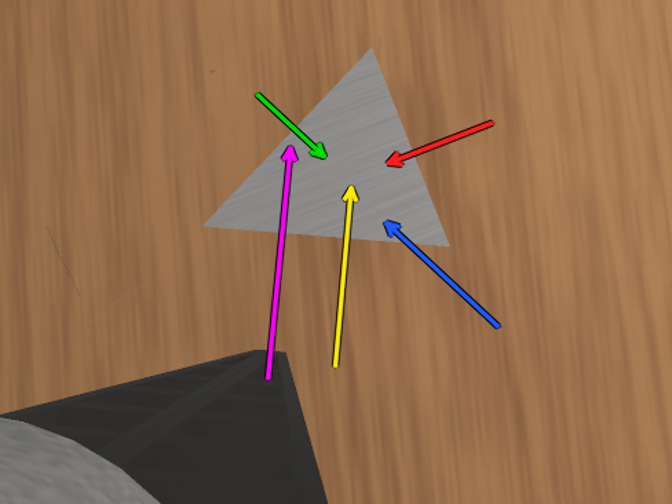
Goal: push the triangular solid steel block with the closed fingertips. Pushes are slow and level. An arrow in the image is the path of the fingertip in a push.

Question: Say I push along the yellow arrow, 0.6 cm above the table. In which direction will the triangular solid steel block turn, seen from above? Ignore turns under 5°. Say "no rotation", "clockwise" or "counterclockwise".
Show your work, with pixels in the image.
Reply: The push goes from (335, 366) to (351, 188).
In the image, it goes mostly up.
The center of mass is at (349, 177). Projected to the push's height, it's at (353, 179).
The push's line passes through the center of mass.
Pushing up, through the center of mass, slides it with almost no turn.
Answer: no rotation
